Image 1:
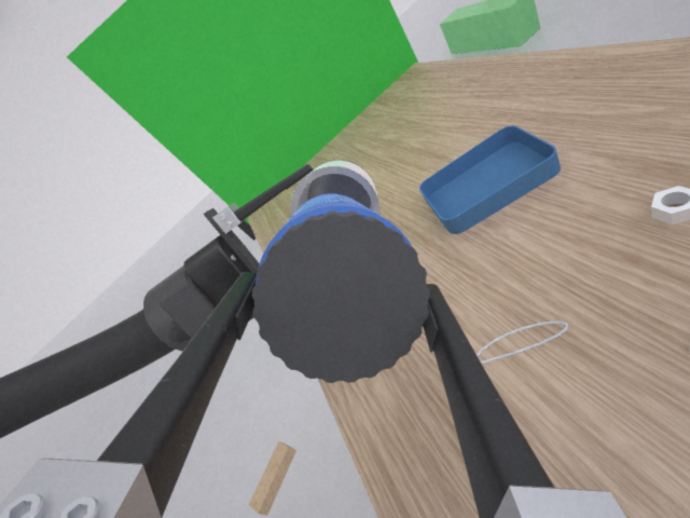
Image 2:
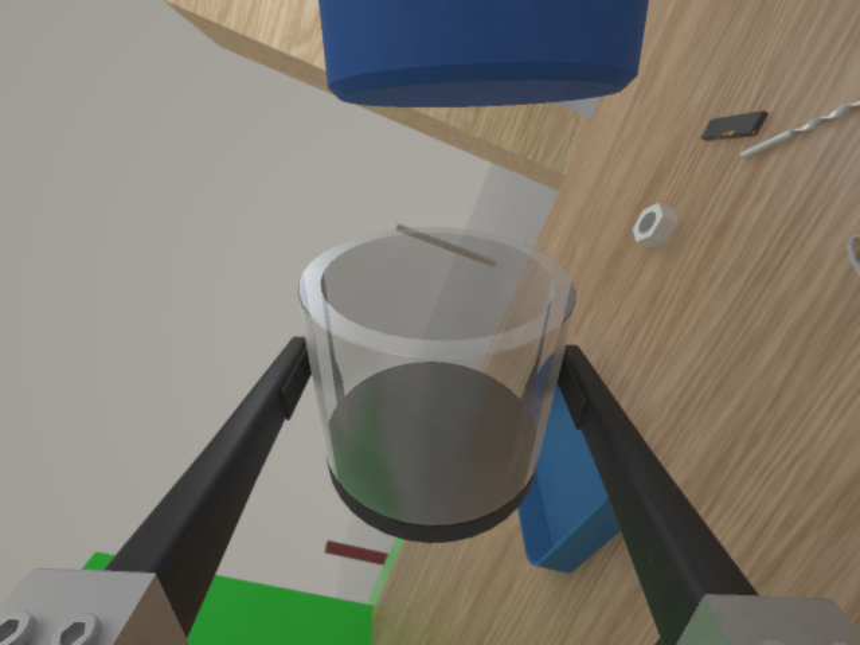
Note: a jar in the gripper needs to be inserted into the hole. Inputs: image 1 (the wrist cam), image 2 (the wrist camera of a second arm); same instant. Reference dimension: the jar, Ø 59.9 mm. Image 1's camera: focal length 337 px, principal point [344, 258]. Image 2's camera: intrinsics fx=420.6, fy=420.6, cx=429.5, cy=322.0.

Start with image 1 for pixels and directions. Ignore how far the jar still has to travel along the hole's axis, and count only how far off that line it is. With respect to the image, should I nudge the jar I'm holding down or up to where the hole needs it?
up

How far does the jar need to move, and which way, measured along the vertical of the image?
8 mm toward the top

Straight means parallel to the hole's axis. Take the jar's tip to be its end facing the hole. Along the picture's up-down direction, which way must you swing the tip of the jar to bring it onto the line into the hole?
Upward

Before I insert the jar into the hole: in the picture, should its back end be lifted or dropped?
Dropped

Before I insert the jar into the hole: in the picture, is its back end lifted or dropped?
Lifted

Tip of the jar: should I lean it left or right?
Right.

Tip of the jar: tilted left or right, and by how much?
Left by 6°
